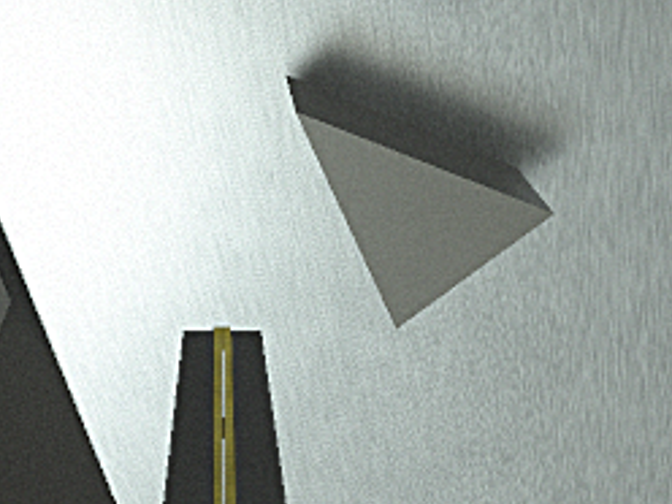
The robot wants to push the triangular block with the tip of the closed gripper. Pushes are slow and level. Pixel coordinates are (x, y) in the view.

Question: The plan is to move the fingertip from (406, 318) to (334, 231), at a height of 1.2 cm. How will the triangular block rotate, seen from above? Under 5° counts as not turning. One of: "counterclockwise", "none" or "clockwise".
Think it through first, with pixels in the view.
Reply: In the view, it goes mostly up.
The center of mass is at (405, 198). Projected to the push's height, it's at (402, 192).
The push's line passes left of the center of mass.
Pushing up, left of the center of mass, turns it clockwise.
Answer: clockwise
